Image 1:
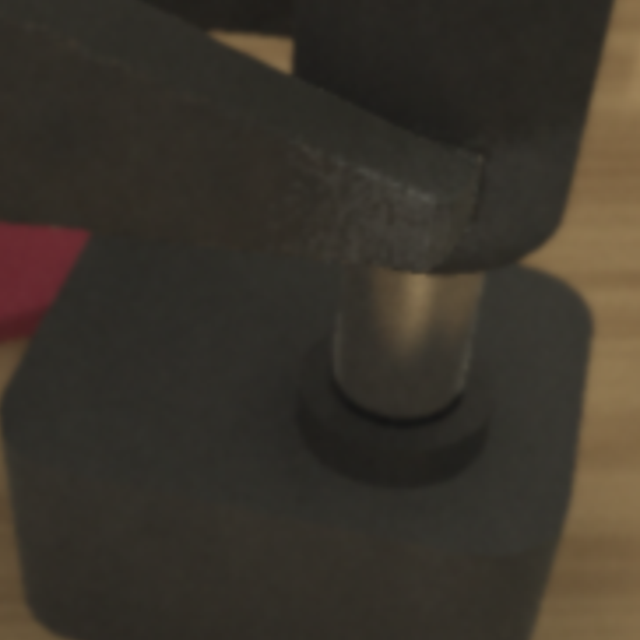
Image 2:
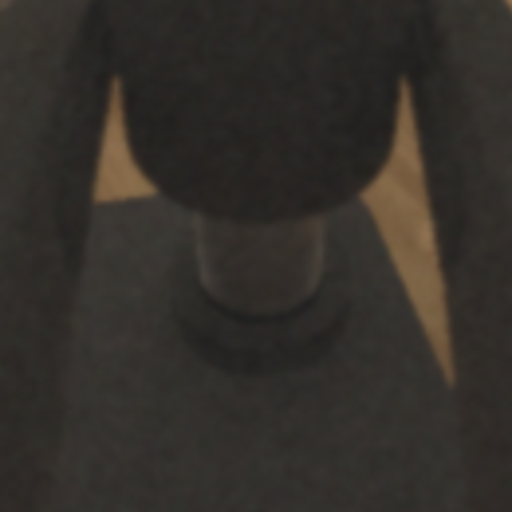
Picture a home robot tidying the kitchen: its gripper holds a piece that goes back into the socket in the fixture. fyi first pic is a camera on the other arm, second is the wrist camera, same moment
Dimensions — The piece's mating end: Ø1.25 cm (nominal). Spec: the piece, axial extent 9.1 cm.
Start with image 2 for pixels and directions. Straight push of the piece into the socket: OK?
Yes. It's lined up and straight, so slide it straight in.
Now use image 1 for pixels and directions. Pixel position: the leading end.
(398, 373)
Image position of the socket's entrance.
(397, 381)
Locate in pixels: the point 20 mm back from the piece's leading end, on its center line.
(423, 197)
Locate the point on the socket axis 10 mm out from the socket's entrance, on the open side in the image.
(409, 299)
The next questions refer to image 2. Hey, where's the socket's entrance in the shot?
(260, 273)
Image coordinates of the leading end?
(260, 268)
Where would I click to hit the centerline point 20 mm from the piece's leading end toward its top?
(260, 129)
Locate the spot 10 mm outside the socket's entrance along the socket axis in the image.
(260, 211)
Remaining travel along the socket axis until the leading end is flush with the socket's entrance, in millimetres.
1 mm
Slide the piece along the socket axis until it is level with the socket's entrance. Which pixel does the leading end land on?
(260, 273)
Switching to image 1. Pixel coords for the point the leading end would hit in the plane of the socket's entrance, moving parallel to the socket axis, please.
(397, 381)
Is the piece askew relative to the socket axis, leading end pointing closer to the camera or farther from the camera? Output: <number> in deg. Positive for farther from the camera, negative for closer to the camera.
0
